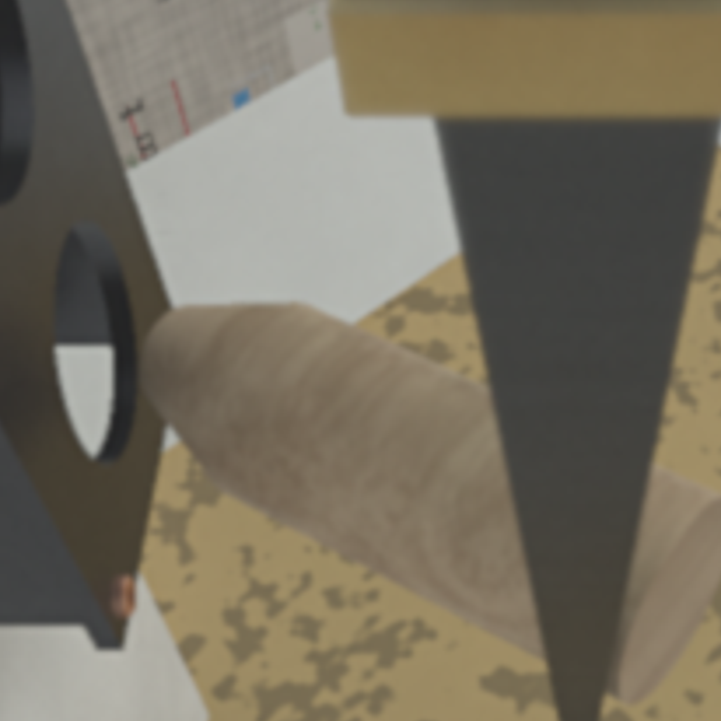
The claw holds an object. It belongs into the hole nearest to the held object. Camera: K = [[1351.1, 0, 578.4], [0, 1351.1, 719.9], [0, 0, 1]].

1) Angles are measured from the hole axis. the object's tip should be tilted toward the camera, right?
yes

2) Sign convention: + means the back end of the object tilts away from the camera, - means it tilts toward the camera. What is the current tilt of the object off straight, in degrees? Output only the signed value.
-25.5
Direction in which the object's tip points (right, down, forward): [-0.84, -0.45, 0.29]
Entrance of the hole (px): (99, 344)

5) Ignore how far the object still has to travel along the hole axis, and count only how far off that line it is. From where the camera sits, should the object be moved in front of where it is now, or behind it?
in front

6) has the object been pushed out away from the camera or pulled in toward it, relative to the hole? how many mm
pushed out away from the camera, 3.1 mm

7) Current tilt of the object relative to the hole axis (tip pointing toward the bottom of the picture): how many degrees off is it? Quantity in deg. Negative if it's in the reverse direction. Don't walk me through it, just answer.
-21.0

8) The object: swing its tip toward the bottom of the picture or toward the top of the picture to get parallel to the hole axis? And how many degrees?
21.0° down
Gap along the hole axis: 9.6 mm
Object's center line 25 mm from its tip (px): (323, 427)
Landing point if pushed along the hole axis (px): (108, 356)
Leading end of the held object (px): (178, 356)
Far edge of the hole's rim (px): (136, 345)
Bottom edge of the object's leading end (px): (168, 406)
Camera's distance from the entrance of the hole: 19.8 cm
